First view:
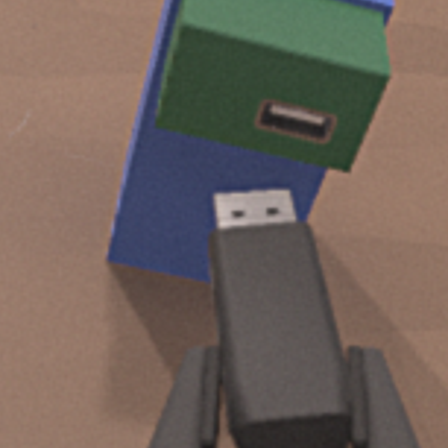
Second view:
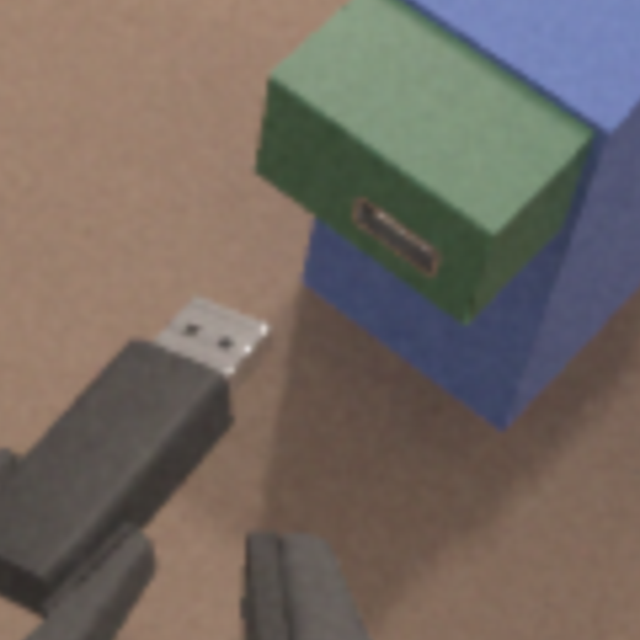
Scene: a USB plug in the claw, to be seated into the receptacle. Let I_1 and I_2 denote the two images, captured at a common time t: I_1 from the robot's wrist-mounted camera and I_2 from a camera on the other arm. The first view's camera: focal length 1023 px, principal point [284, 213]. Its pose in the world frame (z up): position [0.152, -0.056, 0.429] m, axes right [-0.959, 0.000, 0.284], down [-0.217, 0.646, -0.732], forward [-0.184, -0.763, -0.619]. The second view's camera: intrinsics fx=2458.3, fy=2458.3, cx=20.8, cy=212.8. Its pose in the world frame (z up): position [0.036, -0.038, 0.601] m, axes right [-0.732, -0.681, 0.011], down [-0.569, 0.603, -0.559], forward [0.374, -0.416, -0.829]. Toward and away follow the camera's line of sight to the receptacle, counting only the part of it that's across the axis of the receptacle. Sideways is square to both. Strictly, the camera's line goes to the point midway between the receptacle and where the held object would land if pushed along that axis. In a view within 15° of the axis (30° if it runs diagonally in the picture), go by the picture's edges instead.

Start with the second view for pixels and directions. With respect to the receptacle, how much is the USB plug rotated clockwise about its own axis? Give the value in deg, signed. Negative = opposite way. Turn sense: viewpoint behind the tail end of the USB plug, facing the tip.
-17
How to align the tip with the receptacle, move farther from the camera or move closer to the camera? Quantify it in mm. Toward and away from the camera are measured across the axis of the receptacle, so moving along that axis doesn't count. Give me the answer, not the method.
Closer, 3 mm
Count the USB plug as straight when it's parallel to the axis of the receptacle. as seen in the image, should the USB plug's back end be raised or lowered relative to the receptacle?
it should be raised.
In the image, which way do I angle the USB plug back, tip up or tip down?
Tip down
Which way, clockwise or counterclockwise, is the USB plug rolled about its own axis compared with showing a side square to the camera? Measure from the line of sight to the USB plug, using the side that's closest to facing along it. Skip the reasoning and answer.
Counterclockwise
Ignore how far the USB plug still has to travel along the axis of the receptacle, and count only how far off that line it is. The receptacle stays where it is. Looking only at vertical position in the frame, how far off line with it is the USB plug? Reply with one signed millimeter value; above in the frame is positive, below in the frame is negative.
+7 mm
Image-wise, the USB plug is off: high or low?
High
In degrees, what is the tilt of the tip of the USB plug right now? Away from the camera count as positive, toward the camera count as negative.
+7°
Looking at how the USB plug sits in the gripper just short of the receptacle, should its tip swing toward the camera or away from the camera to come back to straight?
Its tip should swing 7° toward the camera.
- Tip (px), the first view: [251, 203]
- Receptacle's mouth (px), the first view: [295, 121]
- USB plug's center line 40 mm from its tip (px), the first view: [284, 383]
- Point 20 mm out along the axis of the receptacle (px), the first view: [297, 191]
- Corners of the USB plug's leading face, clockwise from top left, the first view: [213, 194], [289, 188], [289, 211], [215, 217]
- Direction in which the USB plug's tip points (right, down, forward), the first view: [-0.13, -0.59, 0.80]
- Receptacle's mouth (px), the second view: [395, 236]
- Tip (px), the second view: [234, 321]
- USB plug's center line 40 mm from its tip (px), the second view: [54, 525]
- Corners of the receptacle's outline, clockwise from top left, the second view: [361, 199], [436, 253], [430, 273], [356, 220]
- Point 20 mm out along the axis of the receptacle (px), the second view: [300, 329]
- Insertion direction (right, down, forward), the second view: [0.68, -0.60, 0.42]
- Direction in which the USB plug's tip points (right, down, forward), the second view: [0.59, -0.60, 0.53]
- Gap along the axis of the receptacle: 25 mm
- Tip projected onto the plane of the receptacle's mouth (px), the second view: [352, 208]
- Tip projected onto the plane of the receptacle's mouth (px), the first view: [255, 115]
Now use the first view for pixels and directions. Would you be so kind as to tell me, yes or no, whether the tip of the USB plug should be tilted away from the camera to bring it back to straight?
No
